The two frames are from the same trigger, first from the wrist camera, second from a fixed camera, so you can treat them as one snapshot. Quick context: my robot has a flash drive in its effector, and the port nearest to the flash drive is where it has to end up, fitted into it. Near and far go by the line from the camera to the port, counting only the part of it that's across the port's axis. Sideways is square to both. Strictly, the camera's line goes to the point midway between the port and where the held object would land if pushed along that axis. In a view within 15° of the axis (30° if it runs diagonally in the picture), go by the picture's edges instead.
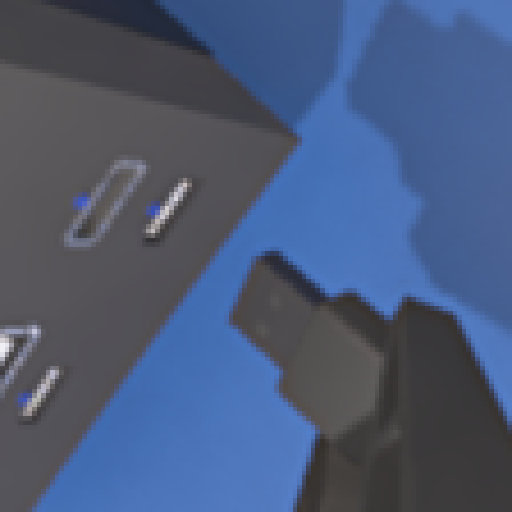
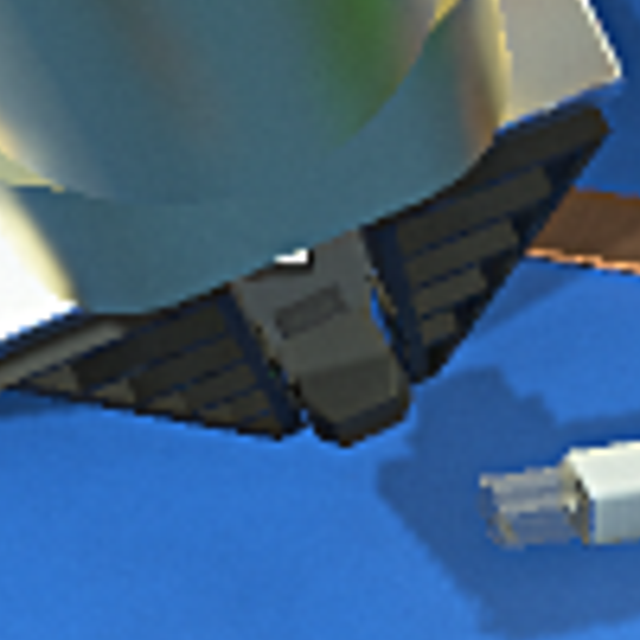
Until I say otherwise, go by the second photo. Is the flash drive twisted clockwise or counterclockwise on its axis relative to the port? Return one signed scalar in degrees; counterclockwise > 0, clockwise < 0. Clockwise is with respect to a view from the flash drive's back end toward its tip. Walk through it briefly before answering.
Across its tip, its midline runs from (275, 321) to (339, 292)
Matched to the port, that would run from (273, 311) to (341, 302)
So it's rolled about 20° counterclockwise
=> 20
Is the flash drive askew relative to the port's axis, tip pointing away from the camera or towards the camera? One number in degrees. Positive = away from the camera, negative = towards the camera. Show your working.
If it were straight, the flash drive would be seen about 32° from end-on
It's seen about 34° from end-on
Its back end leans 34 - 32 = 2° away from the camera, so its tip points towards the camera
=> -2
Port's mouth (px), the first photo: (174, 211)
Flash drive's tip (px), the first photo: (250, 284)
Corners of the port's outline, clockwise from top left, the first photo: (188, 176), (207, 179), (160, 245), (141, 243)
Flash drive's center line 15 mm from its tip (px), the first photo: (328, 353)
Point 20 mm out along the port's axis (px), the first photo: (263, 303)
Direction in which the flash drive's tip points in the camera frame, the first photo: [-0.73, -0.62, 0.28]
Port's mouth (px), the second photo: (280, 266)
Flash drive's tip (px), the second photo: (307, 307)
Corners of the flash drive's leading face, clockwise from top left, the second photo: (270, 311), (335, 282), (343, 302), (279, 331)
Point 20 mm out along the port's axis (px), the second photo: (304, 322)
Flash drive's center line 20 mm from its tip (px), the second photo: (340, 367)
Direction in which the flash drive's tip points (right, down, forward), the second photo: [-0.21, -0.50, 0.84]
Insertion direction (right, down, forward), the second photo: [-0.15, -0.49, 0.86]
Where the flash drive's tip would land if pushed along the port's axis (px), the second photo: (286, 258)
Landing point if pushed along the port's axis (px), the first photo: (172, 205)
